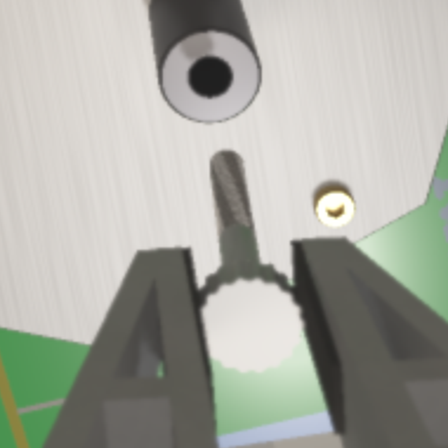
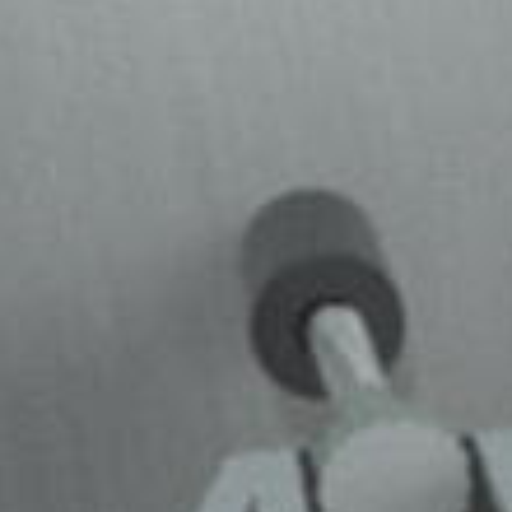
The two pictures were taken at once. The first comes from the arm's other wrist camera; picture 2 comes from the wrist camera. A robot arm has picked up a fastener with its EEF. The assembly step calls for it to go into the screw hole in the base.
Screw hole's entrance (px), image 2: [328, 329]
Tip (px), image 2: [335, 330]
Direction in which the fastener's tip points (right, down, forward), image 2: [-0.01, -0.06, 1.00]
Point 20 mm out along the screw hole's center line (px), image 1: [235, 187]
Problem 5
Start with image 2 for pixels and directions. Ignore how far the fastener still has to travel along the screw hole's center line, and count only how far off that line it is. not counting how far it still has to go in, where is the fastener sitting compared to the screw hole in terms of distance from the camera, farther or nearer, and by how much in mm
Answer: nearer, 3 mm
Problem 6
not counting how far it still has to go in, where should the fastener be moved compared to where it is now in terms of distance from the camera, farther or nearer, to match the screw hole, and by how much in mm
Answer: farther, 3 mm
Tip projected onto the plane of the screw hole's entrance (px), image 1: [214, 111]
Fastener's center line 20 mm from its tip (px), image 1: [246, 300]
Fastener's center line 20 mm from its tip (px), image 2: [385, 465]
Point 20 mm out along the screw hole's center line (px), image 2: [358, 451]
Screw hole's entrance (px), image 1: [210, 77]
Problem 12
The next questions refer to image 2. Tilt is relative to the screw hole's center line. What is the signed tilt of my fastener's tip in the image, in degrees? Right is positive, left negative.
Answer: -2°
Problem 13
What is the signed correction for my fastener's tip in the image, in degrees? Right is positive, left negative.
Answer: 2°
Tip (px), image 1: [226, 164]
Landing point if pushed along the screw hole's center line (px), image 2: [322, 276]
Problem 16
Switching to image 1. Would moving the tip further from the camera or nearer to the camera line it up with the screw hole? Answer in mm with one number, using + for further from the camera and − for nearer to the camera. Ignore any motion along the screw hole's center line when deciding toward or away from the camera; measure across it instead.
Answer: -3
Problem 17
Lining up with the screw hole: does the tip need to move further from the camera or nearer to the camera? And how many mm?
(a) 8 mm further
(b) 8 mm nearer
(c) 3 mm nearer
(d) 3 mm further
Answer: c
